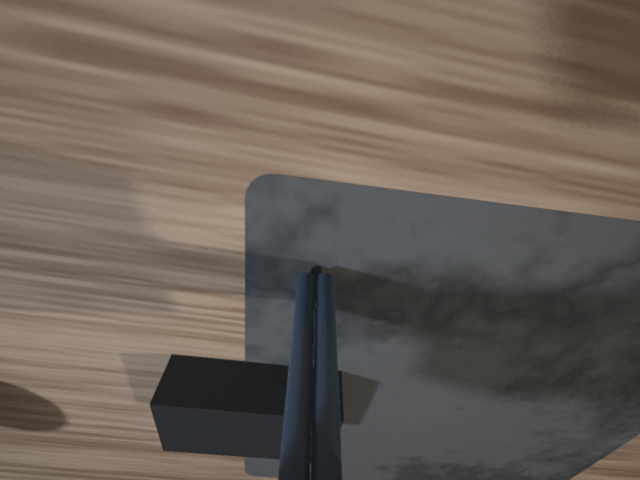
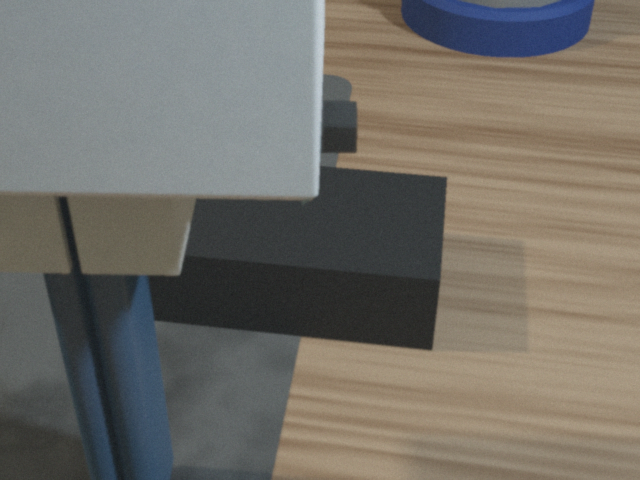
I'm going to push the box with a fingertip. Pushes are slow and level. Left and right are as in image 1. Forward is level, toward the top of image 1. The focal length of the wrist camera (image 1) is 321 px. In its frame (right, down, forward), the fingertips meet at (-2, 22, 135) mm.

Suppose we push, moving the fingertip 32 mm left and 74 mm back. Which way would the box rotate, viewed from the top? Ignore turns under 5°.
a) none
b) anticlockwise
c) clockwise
a

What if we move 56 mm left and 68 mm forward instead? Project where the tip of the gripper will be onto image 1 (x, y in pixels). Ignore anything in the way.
(125, 127)
